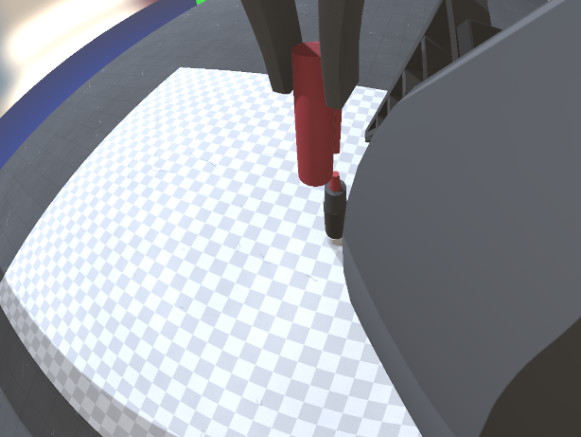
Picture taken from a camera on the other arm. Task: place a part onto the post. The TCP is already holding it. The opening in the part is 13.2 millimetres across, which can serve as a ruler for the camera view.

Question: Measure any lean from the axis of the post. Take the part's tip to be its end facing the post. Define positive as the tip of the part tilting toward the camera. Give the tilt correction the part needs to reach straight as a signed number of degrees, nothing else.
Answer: -6

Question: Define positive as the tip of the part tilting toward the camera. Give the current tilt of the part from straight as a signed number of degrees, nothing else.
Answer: 6

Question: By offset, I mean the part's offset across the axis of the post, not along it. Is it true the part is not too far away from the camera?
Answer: Yes

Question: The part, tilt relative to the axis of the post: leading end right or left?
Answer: Left

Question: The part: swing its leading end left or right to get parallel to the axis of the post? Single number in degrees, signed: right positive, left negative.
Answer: 3

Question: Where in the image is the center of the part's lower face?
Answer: (315, 174)

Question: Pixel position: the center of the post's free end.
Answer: (335, 173)

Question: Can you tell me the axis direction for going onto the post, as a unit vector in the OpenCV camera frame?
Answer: [0.04, 0.70, 0.72]

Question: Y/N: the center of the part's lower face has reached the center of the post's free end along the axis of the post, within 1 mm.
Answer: No

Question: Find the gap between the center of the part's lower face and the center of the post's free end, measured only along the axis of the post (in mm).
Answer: 8.6 mm

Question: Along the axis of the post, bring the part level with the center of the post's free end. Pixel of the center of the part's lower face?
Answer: (316, 186)

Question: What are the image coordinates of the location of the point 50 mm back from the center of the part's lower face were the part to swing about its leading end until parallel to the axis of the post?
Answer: (306, 75)
